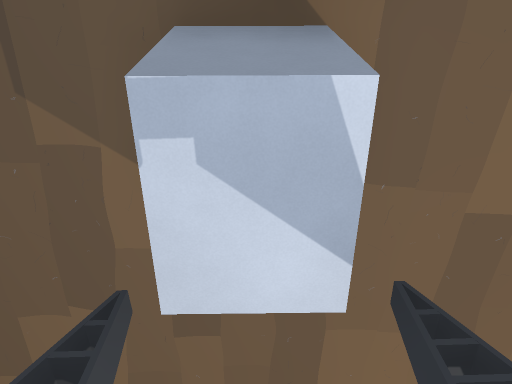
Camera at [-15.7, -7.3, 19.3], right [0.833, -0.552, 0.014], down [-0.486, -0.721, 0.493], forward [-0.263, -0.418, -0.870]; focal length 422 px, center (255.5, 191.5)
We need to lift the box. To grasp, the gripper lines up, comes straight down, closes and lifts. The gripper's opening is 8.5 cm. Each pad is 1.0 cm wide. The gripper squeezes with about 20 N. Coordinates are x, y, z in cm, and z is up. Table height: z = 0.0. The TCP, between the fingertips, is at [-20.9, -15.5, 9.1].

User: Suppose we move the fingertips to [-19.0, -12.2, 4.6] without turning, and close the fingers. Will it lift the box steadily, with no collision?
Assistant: Yes.

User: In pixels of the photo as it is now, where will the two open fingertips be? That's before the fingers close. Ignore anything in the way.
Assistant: [138, 138] and [366, 131]
